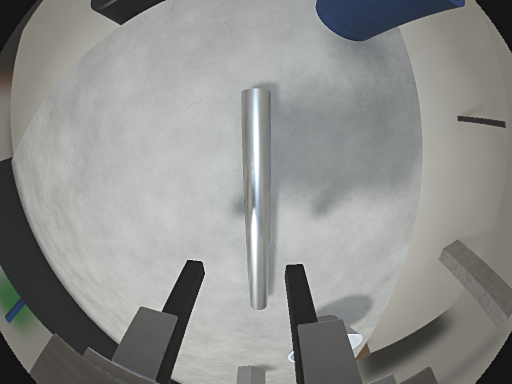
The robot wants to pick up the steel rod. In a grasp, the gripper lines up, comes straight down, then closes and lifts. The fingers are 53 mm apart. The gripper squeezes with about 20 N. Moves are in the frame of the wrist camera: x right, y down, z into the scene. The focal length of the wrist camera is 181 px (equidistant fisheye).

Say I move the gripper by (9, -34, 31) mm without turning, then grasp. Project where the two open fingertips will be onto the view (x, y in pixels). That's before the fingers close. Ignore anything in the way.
(224, 212) and (291, 213)

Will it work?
Yes

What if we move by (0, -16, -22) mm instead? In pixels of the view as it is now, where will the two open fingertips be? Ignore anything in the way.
(191, 256) and (292, 260)

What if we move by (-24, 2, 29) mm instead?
(186, 253) and (249, 257)
